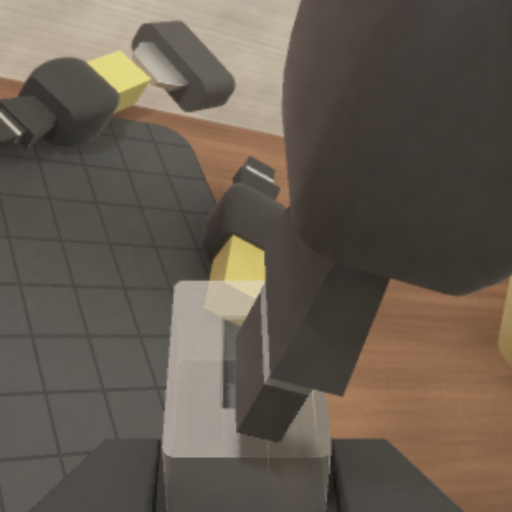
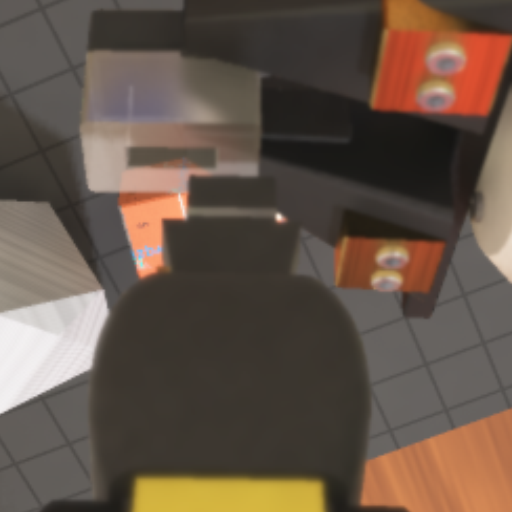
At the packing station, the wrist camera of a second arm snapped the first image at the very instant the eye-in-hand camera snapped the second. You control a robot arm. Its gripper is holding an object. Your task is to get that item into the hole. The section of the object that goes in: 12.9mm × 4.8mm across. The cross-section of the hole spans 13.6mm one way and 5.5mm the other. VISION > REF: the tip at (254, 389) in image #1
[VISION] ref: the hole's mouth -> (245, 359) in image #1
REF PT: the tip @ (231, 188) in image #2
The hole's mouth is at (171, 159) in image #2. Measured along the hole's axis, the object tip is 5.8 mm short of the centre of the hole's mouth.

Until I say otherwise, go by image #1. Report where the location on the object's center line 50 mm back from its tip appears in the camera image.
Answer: (473, 8)
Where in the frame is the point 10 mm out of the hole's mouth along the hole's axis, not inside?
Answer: (246, 300)
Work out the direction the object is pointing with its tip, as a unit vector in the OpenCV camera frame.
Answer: [-0.36, 0.81, 0.47]
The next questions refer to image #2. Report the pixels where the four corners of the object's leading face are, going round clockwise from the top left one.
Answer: (190, 174), (273, 176), (271, 201), (190, 199)
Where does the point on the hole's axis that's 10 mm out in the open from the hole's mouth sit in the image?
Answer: (169, 214)
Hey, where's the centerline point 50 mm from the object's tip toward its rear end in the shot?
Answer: (228, 448)
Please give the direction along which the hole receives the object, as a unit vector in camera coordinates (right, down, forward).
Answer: [-0.01, -0.79, 0.62]
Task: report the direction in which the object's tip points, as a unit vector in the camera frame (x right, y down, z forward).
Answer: [0.00, -0.52, 0.86]
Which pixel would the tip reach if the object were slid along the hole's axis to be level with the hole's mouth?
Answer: (231, 156)
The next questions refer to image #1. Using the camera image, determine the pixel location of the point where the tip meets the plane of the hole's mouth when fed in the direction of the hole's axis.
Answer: (254, 424)
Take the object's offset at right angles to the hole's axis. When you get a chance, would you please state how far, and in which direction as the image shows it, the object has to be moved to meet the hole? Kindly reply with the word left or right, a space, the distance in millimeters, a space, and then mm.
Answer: left 1.1 mm
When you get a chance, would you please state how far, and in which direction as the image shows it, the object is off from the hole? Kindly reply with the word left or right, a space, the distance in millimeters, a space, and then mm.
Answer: right 1.1 mm
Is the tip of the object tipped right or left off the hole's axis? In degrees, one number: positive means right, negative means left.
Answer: -21
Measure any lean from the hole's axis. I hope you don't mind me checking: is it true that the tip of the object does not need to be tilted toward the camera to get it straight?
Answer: Yes
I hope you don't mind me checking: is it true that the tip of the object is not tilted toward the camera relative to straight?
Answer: No
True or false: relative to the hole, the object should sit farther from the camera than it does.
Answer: True
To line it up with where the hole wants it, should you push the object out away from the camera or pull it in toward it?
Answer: Push out
